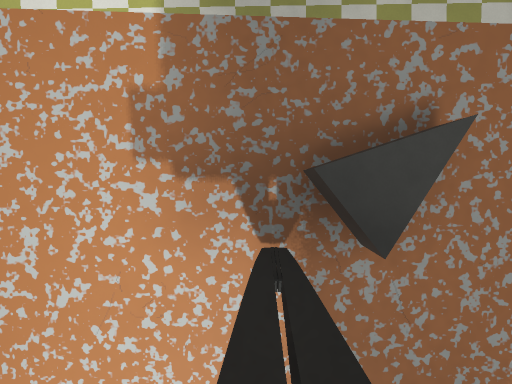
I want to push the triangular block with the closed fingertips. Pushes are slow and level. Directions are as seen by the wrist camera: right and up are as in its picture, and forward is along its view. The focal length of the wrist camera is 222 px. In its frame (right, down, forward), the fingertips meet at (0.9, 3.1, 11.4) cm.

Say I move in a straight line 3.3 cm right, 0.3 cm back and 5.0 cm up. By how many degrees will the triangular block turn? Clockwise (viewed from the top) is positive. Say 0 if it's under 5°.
30

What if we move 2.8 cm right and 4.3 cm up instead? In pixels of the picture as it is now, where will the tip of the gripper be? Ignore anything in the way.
(328, 167)

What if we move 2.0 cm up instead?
(273, 212)

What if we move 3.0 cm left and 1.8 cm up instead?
(214, 217)
